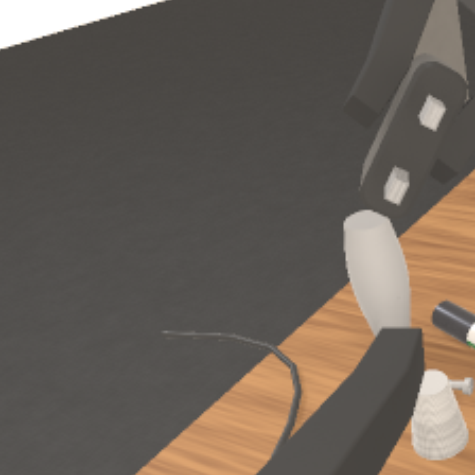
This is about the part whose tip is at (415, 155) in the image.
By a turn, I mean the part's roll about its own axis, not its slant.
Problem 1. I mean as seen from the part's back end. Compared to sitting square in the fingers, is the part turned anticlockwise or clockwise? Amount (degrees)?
Clockwise, 10 degrees
